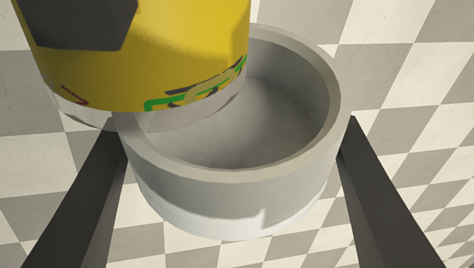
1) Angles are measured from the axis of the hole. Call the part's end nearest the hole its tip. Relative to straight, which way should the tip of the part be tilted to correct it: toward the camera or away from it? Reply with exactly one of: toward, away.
away

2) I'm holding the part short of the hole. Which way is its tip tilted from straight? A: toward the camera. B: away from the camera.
A

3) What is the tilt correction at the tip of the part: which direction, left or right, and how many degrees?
Right, 3°

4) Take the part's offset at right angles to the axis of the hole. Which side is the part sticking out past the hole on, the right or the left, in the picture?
left

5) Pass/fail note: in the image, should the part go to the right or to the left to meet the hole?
To the right

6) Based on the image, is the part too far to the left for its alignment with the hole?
Yes
